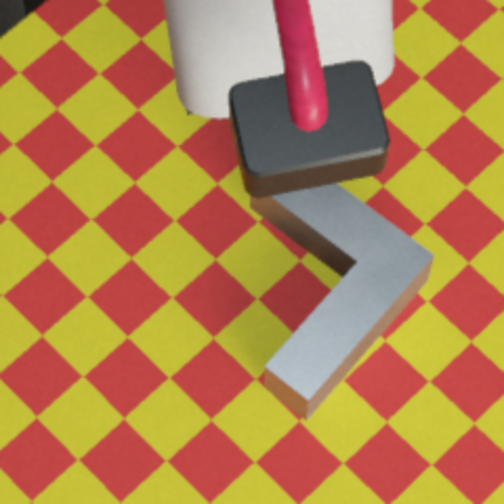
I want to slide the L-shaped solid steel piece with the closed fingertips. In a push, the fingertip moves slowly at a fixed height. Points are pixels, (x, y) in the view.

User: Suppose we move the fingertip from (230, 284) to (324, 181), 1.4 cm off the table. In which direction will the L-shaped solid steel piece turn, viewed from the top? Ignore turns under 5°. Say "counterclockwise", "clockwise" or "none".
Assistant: clockwise
